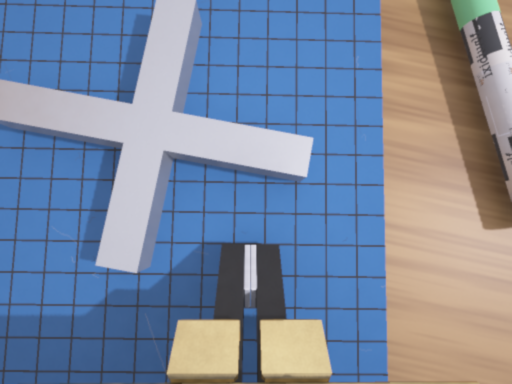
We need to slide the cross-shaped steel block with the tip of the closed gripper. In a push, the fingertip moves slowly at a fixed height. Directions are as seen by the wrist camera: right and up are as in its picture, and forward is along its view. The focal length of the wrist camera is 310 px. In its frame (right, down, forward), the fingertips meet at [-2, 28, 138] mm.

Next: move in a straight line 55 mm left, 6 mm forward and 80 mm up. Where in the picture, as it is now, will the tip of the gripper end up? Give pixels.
[132, 79]

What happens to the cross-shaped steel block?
It slides, and turns counterclockwise by about 10° (seen from above).

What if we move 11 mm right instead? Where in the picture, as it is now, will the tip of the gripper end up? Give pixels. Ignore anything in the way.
[275, 253]

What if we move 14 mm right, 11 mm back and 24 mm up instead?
[285, 199]

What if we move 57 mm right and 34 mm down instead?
[377, 329]
